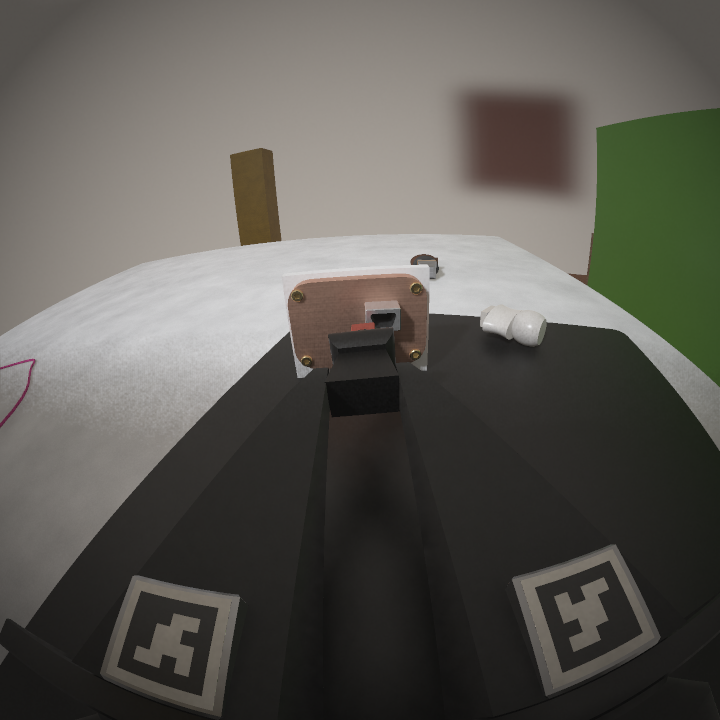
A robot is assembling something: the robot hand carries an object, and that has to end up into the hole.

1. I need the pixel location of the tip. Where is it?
(363, 328)
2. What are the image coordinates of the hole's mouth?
(383, 320)
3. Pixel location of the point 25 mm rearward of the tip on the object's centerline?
(363, 356)
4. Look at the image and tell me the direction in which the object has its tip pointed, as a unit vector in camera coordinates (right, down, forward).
[0.01, -0.48, 0.88]
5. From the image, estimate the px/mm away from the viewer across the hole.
2.1
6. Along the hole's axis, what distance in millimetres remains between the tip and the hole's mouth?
3.2 mm
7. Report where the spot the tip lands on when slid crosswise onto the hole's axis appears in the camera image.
(384, 323)
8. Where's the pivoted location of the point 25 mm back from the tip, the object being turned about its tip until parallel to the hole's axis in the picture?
(365, 355)
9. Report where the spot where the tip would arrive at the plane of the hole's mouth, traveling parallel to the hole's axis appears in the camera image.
(363, 326)
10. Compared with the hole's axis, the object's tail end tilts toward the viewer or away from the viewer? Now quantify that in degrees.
away, 0.4°
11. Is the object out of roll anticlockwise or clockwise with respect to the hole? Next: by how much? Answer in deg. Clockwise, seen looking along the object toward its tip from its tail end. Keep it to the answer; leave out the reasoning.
anticlockwise, 3.1°
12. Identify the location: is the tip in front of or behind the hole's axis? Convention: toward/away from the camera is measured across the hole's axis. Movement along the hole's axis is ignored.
behind
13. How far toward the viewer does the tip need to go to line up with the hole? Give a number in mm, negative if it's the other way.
1.3
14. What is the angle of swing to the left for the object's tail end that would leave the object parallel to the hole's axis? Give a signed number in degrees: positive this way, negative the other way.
-1.3
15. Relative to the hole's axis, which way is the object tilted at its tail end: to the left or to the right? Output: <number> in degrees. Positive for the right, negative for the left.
-1.3
